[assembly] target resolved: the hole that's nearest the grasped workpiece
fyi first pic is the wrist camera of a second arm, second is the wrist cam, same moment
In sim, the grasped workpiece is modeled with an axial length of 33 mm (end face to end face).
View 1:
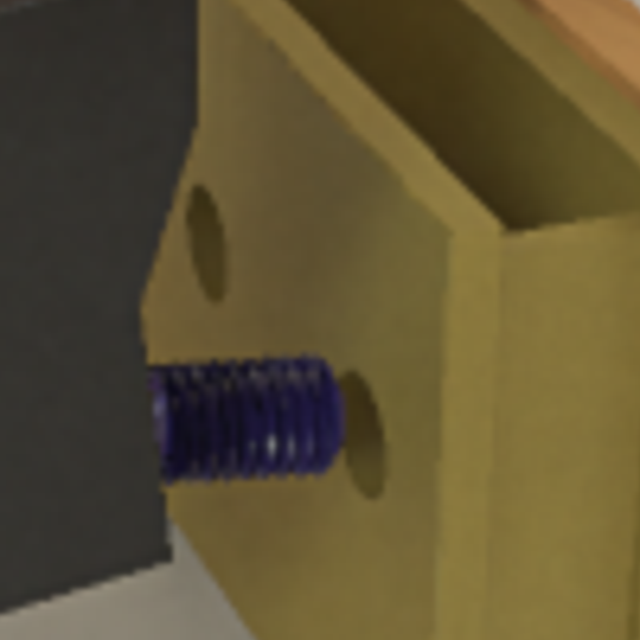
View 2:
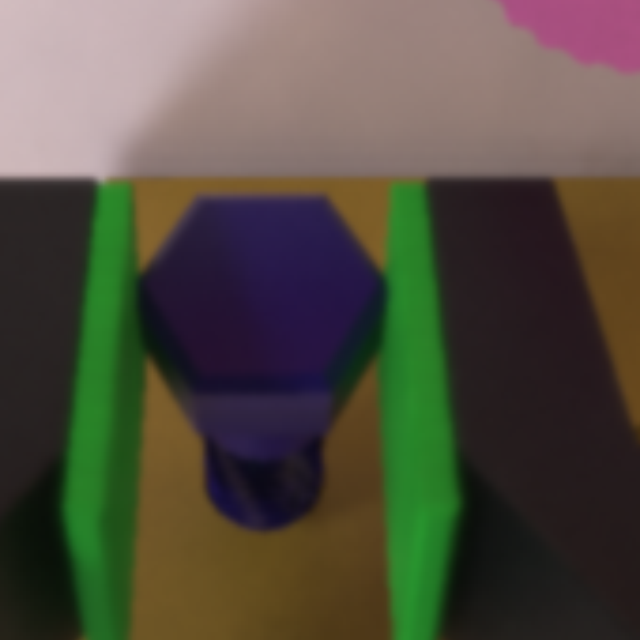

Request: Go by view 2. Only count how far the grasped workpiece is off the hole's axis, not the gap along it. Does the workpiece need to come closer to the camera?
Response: No.

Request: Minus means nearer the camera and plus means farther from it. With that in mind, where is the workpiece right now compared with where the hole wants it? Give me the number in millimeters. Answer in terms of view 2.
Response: -2.6 mm

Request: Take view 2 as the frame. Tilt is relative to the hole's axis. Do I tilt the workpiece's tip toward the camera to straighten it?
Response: Yes.

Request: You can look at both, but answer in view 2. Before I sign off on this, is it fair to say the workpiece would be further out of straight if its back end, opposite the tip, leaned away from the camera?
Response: No
